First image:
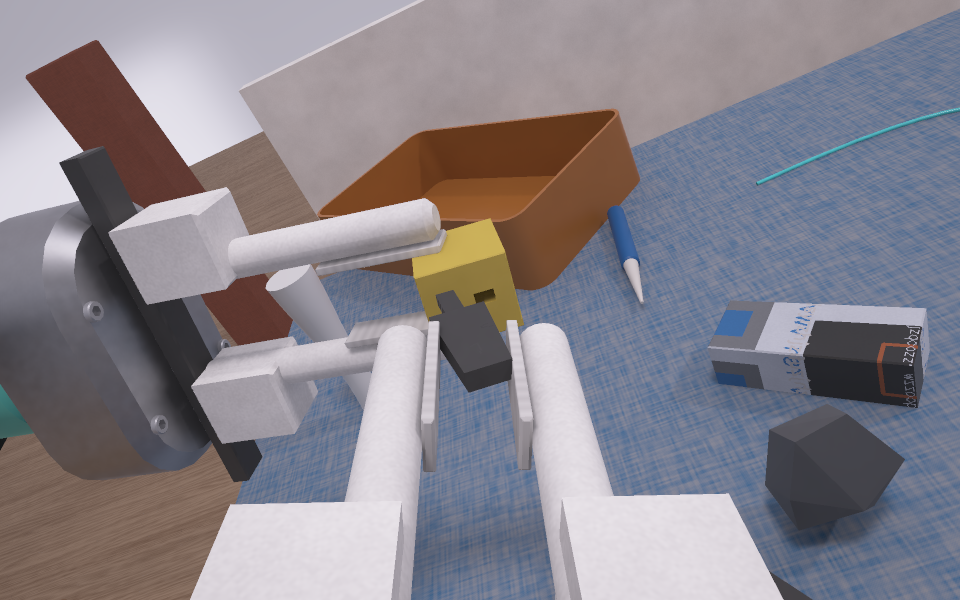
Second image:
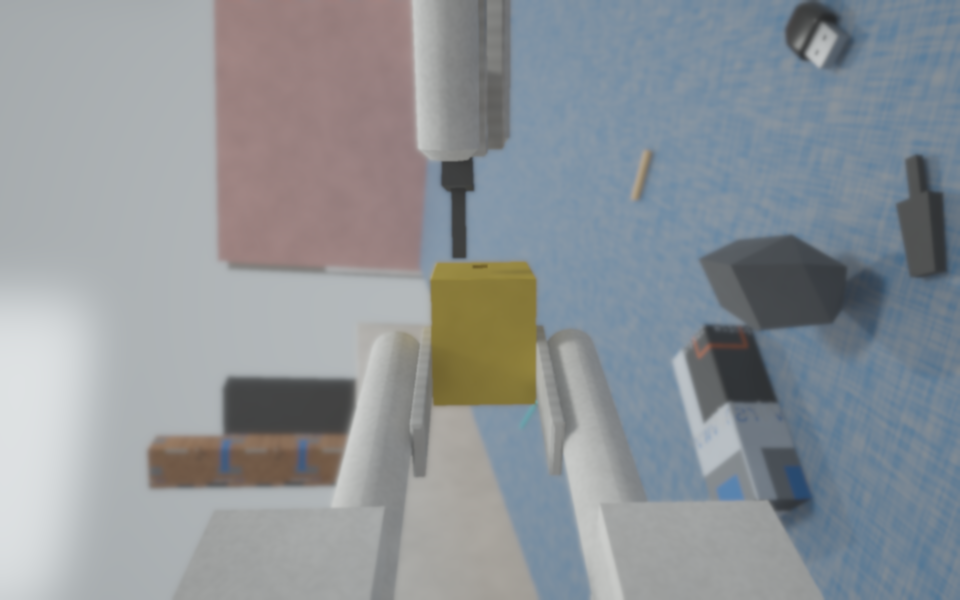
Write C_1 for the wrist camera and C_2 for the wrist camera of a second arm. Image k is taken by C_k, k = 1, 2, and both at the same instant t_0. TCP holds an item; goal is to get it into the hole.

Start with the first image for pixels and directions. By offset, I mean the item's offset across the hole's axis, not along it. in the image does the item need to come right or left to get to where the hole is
right

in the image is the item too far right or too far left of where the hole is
too far left

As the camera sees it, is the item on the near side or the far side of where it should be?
the near side

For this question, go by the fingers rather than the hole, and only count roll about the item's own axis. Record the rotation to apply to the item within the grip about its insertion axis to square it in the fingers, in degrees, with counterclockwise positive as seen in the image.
-11.0°

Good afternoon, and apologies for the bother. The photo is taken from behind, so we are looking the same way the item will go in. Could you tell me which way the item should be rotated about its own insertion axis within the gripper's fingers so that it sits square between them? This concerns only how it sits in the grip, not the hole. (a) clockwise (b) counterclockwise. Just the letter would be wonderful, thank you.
a

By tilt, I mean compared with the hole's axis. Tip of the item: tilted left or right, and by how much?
Left by 8.1°
